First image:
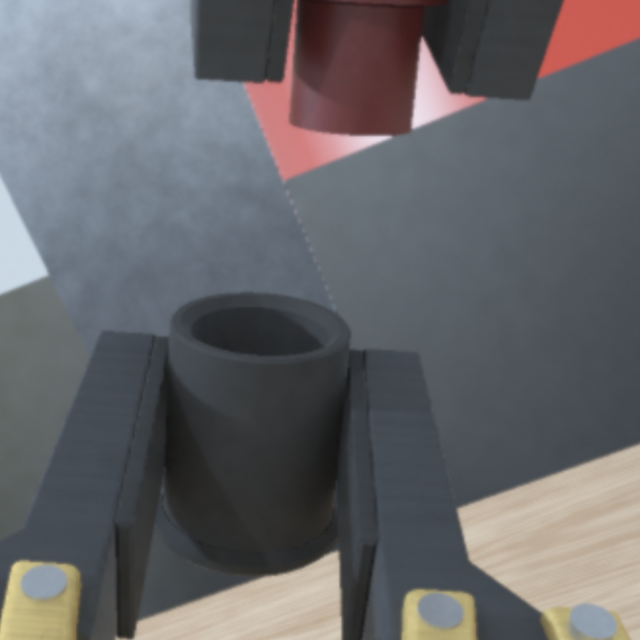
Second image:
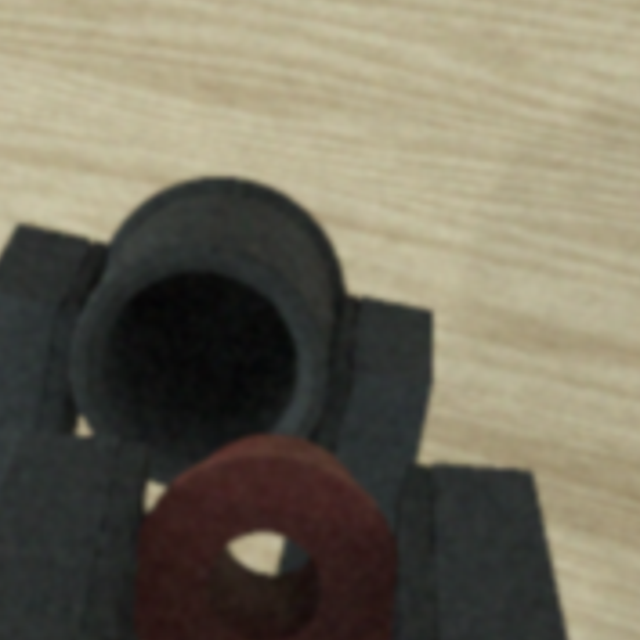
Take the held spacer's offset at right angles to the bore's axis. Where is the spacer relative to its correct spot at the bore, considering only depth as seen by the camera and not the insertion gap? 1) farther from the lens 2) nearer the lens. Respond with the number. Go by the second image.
1
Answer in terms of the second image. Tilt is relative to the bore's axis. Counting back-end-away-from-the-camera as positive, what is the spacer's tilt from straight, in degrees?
-2.7 degrees
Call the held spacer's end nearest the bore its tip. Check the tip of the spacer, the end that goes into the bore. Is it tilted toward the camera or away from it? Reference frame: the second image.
Away from it
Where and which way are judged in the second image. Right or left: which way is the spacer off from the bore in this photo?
It's off to the right.
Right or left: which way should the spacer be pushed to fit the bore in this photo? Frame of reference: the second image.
It should be pushed to the left.
